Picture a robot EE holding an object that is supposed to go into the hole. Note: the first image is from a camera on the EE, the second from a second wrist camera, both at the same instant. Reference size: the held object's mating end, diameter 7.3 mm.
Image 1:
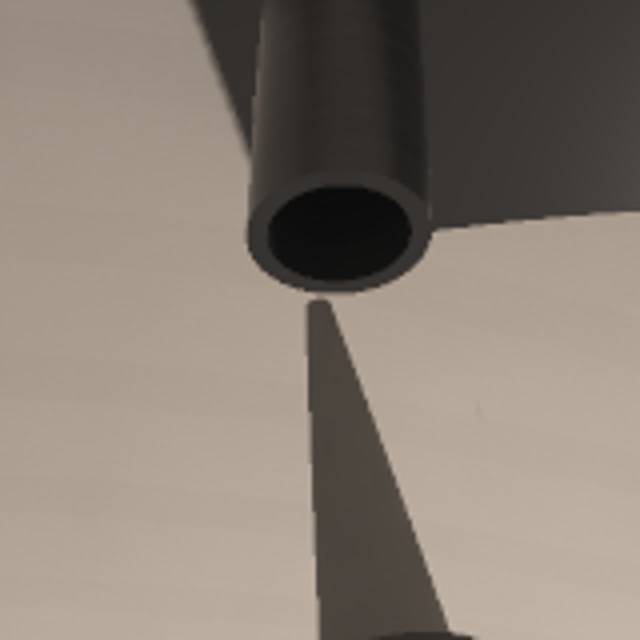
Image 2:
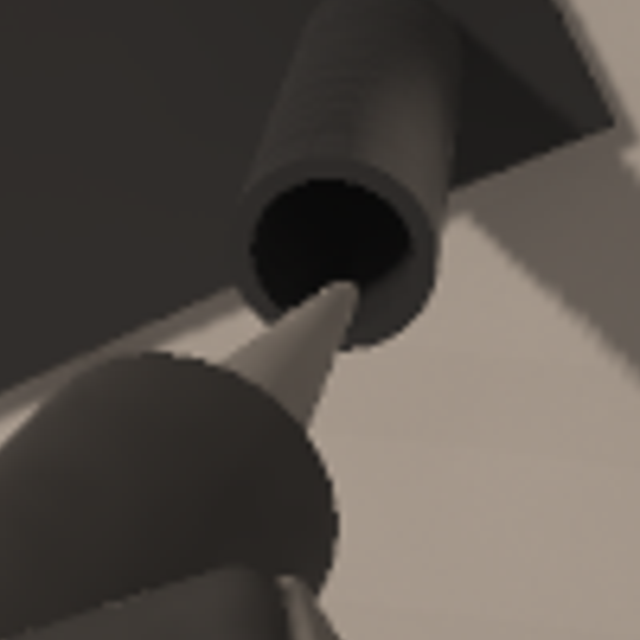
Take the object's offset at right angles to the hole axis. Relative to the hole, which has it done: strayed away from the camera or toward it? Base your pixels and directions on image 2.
toward

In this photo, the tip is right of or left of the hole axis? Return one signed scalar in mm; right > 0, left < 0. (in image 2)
1.0

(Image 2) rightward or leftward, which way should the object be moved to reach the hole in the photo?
leftward

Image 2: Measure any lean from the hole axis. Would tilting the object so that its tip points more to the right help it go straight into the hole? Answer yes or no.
no

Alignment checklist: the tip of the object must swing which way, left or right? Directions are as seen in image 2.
left

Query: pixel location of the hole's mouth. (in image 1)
(339, 234)

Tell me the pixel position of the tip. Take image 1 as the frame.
(318, 305)

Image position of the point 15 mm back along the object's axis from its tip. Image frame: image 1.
(357, 504)

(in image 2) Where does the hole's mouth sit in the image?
(332, 255)

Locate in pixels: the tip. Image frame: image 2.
(344, 294)

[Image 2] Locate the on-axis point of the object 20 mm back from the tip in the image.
(228, 440)

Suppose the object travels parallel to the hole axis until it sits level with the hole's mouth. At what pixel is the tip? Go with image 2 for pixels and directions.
(354, 248)

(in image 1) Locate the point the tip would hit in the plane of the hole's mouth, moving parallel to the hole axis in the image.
(318, 236)

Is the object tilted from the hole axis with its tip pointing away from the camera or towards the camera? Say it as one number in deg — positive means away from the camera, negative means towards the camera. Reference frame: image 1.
-5
